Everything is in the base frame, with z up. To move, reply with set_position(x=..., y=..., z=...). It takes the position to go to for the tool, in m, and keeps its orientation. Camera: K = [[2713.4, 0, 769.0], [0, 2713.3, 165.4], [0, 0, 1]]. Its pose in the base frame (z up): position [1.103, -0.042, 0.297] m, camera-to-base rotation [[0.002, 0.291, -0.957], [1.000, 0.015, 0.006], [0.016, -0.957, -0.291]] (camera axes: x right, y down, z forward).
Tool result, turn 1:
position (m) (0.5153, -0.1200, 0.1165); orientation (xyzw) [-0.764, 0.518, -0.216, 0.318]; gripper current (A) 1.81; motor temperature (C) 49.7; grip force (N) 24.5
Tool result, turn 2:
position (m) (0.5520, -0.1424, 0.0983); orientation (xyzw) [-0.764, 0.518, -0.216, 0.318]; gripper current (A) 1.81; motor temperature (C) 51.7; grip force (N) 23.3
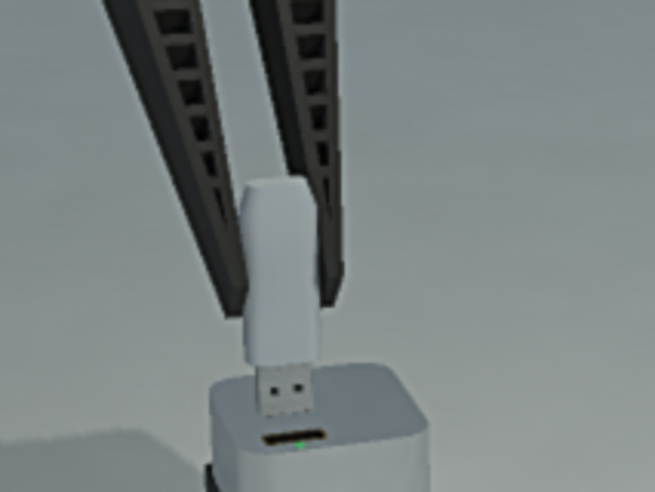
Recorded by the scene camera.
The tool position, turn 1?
(0.5153, -0.1200, 0.1165)

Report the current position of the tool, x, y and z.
(0.5520, -0.1424, 0.0983)

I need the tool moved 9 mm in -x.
set_position(x=0.5430, y=-0.1424, z=0.0983)
